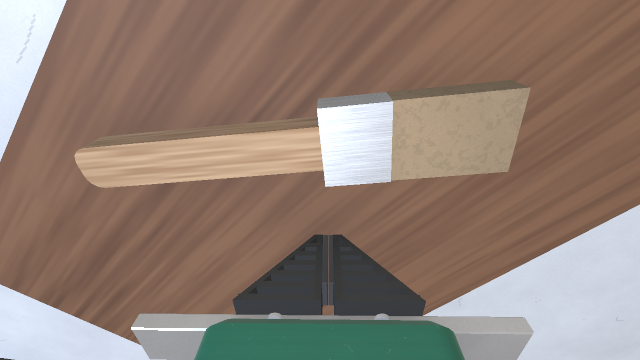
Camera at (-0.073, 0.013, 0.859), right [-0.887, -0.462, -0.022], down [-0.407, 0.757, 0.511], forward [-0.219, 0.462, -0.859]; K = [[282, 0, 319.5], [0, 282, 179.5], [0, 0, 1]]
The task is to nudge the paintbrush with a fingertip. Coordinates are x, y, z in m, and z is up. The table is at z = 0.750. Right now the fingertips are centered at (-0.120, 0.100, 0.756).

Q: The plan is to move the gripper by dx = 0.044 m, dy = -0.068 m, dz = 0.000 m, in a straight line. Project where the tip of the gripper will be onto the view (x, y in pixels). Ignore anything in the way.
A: (310, 73)

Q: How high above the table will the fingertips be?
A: 0.006 m

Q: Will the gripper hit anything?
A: Yes.
